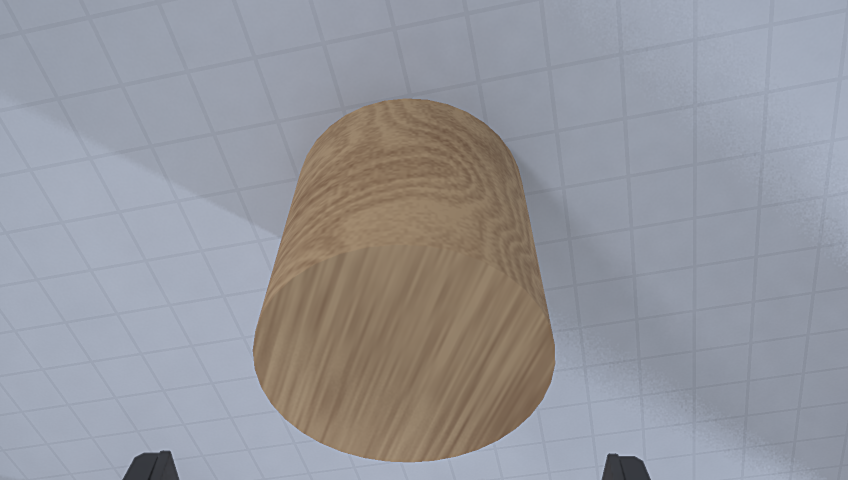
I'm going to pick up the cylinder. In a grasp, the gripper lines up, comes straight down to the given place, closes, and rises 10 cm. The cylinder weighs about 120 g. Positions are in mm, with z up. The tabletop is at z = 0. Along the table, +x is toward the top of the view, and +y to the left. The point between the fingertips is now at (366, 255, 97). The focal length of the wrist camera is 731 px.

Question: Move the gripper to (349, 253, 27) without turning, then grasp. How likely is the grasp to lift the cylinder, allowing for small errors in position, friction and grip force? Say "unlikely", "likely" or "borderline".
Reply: likely

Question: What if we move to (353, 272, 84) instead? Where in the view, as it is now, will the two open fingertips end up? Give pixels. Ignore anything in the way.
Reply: (121, 451) and (488, 454)

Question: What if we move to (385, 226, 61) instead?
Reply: (363, 242) and (733, 244)

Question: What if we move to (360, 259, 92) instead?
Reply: (167, 462) and (567, 465)
